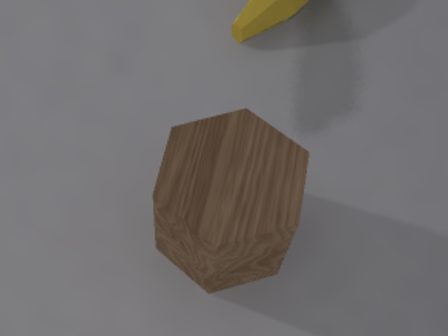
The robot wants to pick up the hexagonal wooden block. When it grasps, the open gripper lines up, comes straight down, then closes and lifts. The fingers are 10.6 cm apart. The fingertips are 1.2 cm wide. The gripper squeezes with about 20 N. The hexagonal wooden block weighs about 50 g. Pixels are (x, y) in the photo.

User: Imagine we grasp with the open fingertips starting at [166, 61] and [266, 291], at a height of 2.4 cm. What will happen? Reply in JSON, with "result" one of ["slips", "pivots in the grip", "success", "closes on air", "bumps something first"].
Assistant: {"result": "success"}
